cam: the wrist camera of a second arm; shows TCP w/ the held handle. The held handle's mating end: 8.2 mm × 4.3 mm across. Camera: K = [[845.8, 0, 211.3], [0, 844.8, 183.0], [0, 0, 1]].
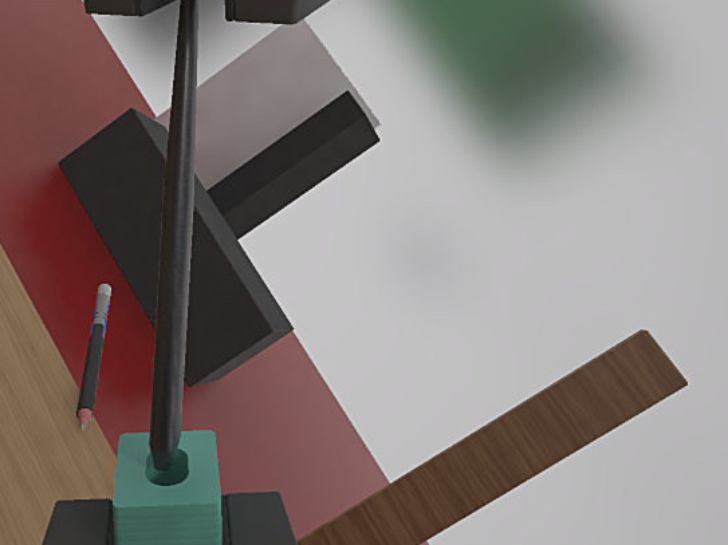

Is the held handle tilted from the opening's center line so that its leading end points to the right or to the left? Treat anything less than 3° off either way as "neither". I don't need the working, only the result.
Left
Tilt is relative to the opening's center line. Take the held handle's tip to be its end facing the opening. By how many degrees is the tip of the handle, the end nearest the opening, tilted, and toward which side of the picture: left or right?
5° to the left
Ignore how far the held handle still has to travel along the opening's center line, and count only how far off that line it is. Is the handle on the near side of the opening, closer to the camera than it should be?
Yes
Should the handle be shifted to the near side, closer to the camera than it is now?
No
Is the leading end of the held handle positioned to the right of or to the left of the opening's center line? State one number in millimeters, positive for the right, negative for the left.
-0.6
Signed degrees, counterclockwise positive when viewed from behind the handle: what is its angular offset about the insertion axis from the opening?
-12
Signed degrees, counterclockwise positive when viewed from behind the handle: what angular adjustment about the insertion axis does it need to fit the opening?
+12
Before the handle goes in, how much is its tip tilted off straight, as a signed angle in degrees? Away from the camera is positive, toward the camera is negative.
-14°
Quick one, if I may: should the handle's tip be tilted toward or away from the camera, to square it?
Away
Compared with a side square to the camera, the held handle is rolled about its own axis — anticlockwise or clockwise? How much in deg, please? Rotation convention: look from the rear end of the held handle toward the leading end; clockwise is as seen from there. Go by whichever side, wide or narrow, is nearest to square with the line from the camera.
Clockwise, 11°
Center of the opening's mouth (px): [167, 465]
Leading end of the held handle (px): [163, 465]
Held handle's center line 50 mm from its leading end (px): [181, 156]
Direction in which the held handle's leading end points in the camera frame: [-0.06, 1.00, 0.02]
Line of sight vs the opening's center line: 56°
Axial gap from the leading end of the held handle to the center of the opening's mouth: 0.8 mm
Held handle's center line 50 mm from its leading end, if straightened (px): [154, 165]
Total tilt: 15°
